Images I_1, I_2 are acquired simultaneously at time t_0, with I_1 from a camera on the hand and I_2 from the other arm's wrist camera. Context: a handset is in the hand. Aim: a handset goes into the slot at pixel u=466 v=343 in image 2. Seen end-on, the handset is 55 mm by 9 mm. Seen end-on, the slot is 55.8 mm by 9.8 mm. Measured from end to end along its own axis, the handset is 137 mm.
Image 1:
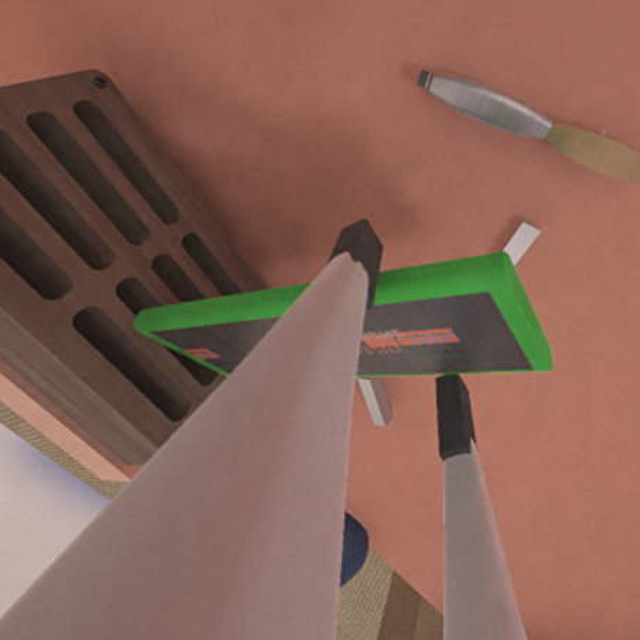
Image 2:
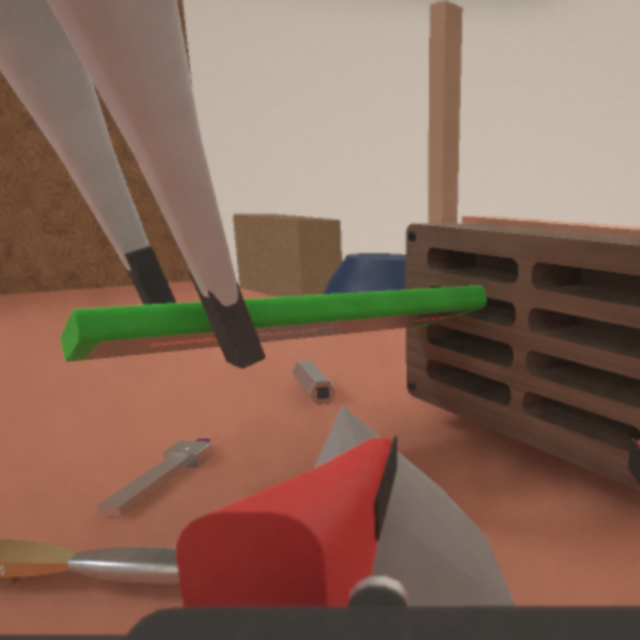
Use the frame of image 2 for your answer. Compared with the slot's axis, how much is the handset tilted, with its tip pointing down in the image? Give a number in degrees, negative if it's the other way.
+1.4
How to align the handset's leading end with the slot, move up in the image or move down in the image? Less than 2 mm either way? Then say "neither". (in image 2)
down
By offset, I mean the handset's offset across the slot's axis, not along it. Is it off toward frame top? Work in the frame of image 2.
Yes
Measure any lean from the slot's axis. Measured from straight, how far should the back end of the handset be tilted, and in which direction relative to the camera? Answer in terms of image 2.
3.6°, toward the camera
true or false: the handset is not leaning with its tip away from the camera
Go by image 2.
true
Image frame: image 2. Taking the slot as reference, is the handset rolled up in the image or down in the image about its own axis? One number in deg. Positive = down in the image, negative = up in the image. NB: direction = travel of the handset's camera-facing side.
-18.8
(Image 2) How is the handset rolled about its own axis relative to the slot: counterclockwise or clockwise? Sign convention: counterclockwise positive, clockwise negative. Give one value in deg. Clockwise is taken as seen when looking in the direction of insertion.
+18.8
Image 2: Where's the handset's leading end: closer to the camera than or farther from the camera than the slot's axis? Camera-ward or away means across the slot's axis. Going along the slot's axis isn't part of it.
farther
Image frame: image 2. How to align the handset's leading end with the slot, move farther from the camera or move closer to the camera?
closer
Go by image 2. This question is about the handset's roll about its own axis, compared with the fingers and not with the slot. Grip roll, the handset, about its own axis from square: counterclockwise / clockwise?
counterclockwise
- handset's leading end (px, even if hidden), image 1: (195, 347)
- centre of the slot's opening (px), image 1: (199, 306)
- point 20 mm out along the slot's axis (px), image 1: (229, 299)
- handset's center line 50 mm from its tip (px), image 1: (286, 340)
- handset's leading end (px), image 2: (447, 307)
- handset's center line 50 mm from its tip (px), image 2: (339, 316)
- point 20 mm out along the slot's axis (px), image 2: (429, 349)
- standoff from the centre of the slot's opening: 2.3 mm
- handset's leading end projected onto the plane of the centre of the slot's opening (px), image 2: (451, 307)
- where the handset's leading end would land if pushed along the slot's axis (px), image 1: (192, 348)
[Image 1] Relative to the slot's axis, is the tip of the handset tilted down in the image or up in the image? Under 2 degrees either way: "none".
up
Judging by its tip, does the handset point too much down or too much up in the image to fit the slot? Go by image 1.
up
